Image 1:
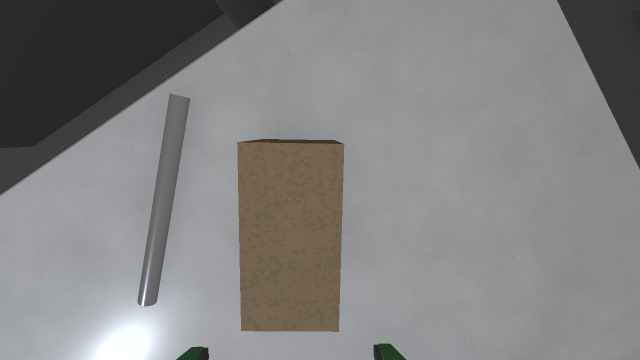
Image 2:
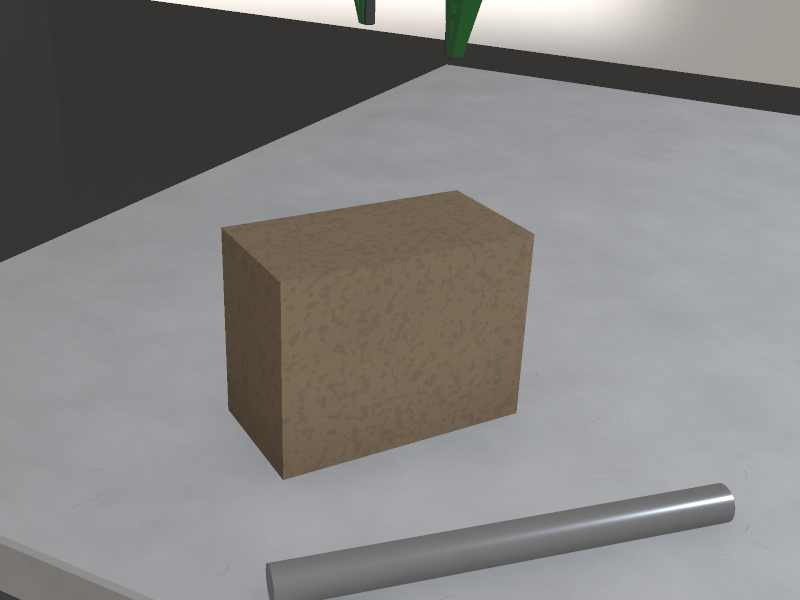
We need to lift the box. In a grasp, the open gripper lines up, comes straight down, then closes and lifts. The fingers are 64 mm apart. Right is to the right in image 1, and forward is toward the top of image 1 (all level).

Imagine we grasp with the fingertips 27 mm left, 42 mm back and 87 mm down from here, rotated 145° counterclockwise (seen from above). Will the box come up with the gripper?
No
